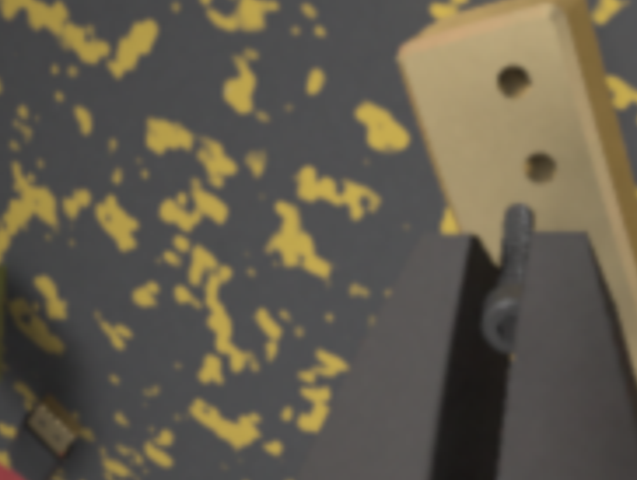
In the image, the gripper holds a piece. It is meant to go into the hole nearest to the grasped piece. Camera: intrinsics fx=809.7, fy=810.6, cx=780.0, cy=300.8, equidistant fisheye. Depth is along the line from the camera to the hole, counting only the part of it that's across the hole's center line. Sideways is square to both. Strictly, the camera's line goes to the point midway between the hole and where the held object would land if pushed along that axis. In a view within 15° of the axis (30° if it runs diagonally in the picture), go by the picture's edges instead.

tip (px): (519, 216)
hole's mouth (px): (540, 168)
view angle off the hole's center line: 25 degrees
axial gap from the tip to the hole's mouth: 12.5 mm
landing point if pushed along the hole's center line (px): (539, 176)
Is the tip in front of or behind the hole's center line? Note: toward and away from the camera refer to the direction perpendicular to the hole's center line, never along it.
behind
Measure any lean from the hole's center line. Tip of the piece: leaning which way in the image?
Left
